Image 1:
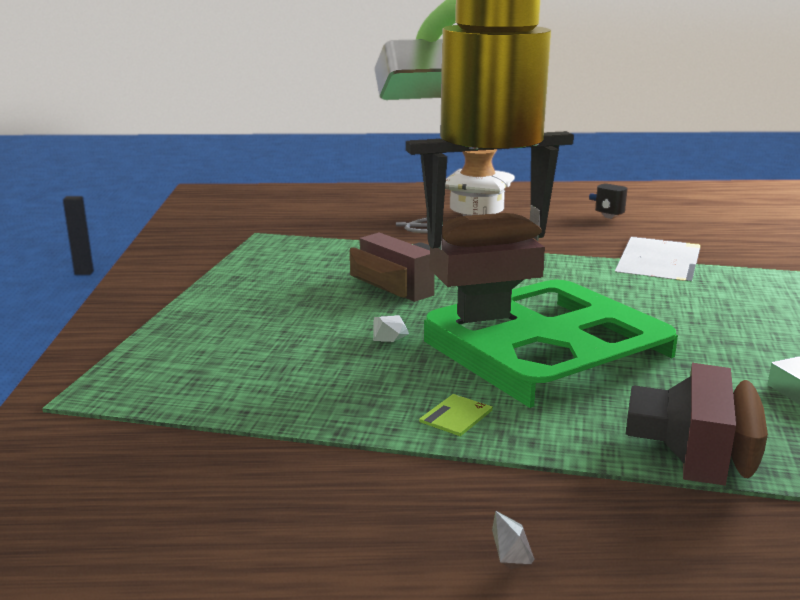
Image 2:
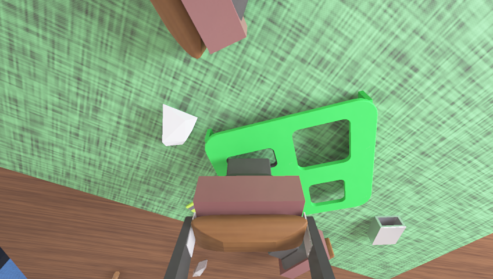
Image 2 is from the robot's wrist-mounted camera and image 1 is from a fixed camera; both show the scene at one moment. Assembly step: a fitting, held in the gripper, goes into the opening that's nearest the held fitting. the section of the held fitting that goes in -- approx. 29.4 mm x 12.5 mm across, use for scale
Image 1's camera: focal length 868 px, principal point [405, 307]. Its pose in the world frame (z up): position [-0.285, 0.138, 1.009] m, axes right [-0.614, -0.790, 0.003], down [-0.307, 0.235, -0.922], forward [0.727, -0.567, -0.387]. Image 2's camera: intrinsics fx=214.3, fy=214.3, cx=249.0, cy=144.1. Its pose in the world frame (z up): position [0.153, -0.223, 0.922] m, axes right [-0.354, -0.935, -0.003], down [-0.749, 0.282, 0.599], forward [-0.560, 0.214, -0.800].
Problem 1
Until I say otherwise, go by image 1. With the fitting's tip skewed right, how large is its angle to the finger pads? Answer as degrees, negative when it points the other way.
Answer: -0.5

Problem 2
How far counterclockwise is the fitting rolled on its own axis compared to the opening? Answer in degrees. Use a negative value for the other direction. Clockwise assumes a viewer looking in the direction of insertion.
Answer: -16.1

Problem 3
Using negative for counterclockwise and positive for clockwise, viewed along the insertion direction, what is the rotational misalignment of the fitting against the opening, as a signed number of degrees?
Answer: +16.1°

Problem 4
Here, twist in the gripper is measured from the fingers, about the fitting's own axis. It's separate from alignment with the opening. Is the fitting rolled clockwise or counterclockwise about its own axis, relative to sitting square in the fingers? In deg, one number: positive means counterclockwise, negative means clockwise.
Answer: 0.0

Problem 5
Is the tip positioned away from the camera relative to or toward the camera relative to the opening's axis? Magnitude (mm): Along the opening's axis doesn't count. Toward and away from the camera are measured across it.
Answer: 1 mm toward
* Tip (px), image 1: [483, 316]
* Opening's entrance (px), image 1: [486, 319]
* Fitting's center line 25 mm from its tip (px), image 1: [485, 276]
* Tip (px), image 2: [248, 164]
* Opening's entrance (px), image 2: [252, 162]
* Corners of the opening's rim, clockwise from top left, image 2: [226, 158], [272, 148], [276, 165], [233, 174]
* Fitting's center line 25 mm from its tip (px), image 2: [249, 191]
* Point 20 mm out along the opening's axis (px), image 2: [252, 182]
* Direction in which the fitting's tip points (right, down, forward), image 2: [-0.01, -0.59, 0.81]
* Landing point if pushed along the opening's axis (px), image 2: [248, 162]
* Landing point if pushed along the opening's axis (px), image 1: [483, 320]

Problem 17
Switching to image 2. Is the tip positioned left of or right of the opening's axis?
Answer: Left

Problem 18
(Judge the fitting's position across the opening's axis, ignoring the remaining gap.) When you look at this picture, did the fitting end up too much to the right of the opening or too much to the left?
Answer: left
